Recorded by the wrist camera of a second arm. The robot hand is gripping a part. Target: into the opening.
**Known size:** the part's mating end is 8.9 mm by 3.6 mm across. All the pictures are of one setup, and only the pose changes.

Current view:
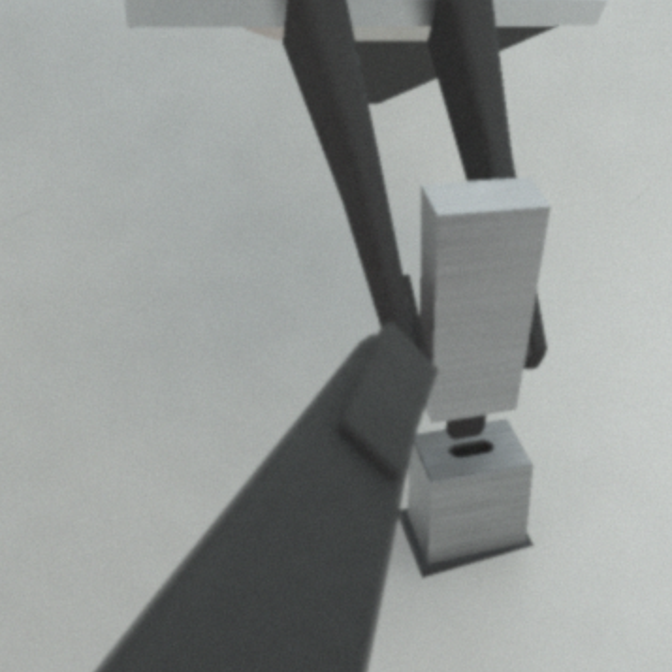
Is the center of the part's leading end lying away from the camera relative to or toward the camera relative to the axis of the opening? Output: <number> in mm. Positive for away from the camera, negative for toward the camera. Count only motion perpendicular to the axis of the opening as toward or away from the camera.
-1.5

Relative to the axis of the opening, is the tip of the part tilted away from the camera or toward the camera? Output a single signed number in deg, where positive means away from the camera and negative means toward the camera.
3

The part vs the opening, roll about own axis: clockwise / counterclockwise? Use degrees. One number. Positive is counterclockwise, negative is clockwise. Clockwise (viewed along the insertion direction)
0

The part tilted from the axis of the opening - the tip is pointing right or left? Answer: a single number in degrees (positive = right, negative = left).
-1

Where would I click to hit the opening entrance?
(471, 448)

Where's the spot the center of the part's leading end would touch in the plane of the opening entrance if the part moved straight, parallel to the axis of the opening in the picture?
(463, 452)

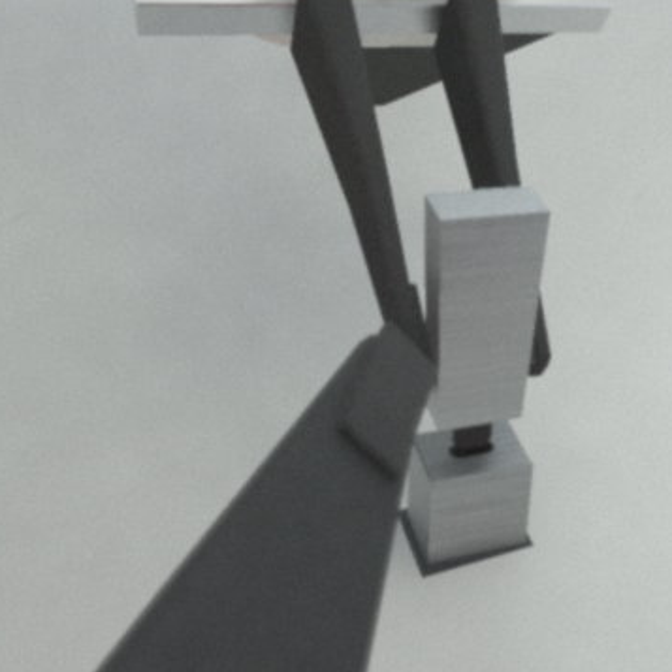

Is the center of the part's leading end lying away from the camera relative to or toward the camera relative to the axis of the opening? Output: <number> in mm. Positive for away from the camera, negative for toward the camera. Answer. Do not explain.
0.0

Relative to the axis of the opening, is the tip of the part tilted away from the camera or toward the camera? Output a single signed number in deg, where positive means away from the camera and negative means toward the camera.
0

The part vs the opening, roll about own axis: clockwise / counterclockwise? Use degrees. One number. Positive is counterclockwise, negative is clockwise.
0

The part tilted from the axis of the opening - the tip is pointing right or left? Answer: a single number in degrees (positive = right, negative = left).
0

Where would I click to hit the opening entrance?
(471, 448)

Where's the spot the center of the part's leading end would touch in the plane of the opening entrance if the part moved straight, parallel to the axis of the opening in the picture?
(471, 448)

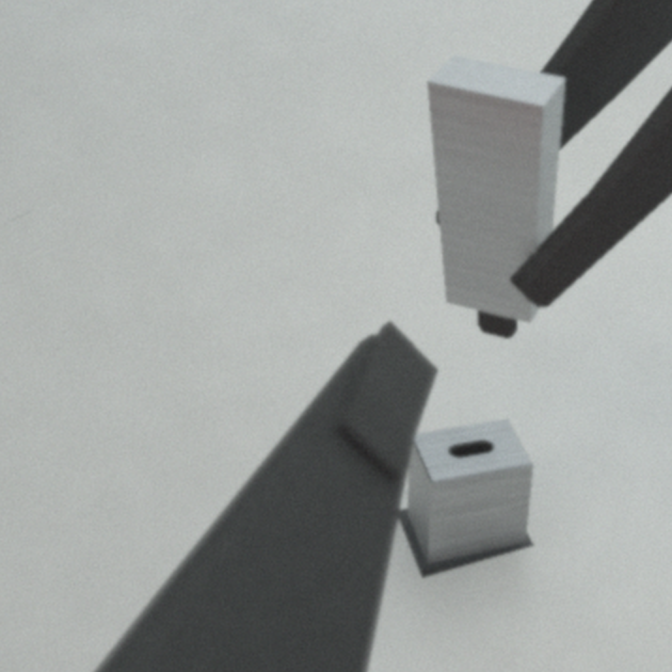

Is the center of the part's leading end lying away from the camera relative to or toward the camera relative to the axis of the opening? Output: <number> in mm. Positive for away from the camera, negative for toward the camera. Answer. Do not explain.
3.4

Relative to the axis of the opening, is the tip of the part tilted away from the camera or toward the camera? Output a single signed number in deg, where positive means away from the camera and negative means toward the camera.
7

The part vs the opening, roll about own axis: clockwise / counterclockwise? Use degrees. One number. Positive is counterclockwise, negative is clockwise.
-40

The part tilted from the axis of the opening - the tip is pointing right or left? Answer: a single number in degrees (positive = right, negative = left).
3

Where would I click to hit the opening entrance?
(471, 448)

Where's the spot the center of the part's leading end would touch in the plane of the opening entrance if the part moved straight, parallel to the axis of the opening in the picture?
(489, 440)
